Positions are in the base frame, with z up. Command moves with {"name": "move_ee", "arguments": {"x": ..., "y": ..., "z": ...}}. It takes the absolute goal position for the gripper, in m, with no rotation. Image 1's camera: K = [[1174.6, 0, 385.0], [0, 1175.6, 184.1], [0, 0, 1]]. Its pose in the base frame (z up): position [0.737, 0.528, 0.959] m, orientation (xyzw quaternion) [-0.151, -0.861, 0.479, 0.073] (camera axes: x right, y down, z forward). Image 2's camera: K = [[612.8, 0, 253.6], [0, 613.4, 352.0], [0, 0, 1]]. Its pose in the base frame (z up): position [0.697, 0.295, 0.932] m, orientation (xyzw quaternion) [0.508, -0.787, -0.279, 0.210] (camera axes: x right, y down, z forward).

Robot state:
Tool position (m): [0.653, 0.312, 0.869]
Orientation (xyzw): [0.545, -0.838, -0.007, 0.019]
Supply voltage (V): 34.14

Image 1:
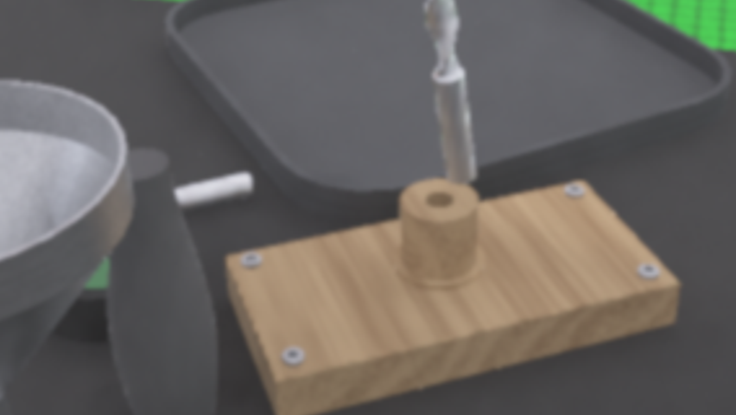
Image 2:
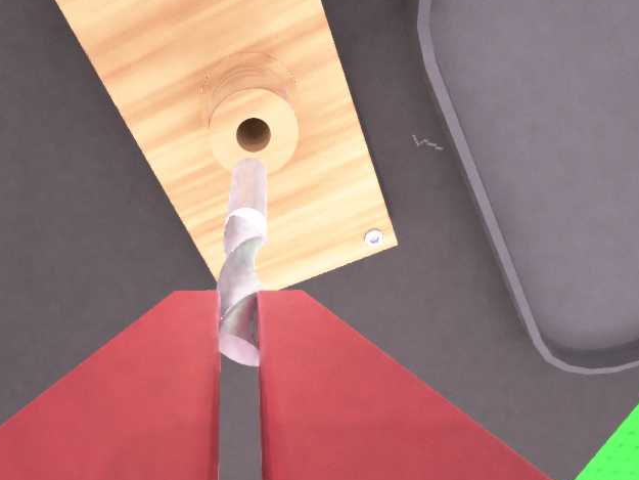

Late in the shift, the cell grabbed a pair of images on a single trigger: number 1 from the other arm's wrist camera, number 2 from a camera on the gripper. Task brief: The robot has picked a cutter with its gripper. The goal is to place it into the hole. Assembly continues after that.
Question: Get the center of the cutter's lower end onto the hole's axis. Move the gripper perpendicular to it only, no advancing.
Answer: {"name": "move_ee", "arguments": {"x": 0.657, "y": 0.309, "z": 0.869}}

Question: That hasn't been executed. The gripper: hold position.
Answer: {"name": "move_ee", "arguments": {"x": 0.653, "y": 0.312, "z": 0.869}}
